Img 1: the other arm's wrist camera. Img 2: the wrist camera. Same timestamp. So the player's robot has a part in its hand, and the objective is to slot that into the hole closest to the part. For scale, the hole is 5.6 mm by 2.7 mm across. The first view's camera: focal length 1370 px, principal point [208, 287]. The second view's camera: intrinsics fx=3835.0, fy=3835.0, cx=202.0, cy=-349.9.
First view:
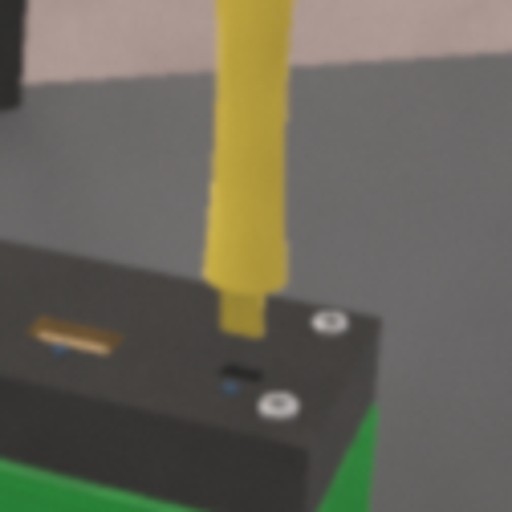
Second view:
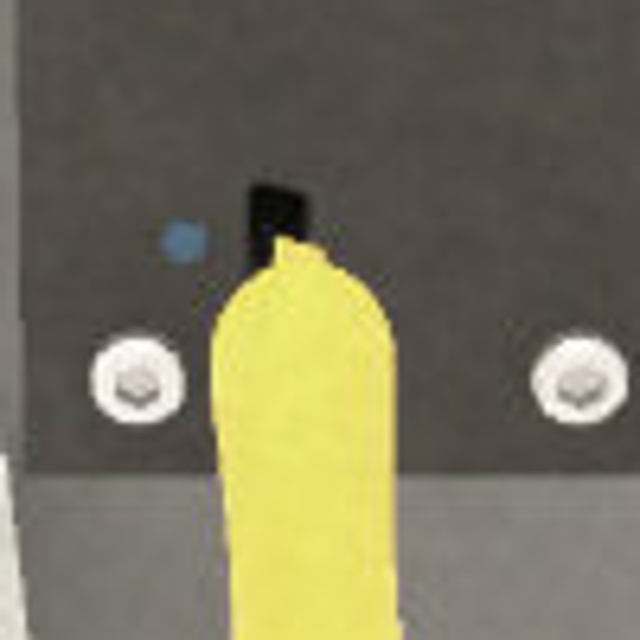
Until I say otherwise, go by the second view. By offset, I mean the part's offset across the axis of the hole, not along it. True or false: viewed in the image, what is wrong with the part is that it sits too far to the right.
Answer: True

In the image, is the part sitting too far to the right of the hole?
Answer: Yes
